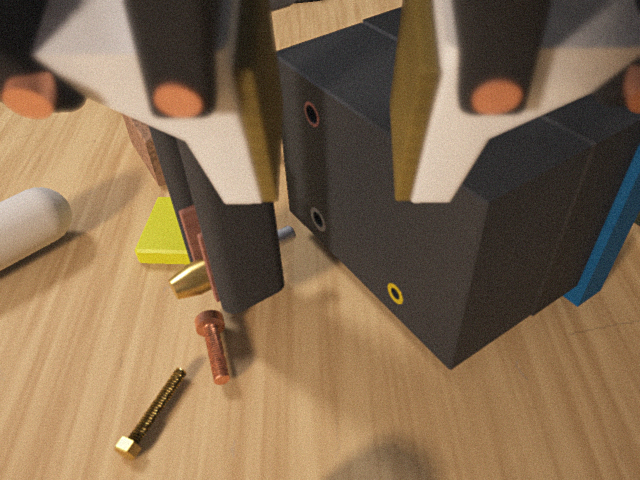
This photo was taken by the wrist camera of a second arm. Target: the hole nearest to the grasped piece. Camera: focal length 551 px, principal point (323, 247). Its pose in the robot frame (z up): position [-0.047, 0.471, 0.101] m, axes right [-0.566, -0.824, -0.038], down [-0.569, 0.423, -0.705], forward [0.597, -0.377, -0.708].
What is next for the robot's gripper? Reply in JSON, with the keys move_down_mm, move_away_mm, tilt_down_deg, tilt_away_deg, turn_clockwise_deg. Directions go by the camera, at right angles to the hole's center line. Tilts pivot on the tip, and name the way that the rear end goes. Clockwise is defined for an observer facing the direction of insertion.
{"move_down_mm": 0.0, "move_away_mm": -0.1, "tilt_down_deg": 0, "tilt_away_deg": 0, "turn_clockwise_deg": 0}
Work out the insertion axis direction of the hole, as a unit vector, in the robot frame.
[0.00, -1.00, 0.00]
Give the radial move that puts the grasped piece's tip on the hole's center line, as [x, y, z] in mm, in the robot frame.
[-0.1, 0.0, 0.1]
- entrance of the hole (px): (318, 219)
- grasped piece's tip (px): (292, 231)
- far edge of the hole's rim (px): (315, 220)
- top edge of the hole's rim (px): (314, 211)
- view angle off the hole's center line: 67.0°
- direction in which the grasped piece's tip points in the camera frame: [0.83, -0.42, 0.37]
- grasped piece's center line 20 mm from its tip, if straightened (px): (241, 256)
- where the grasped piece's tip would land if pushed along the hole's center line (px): (317, 219)
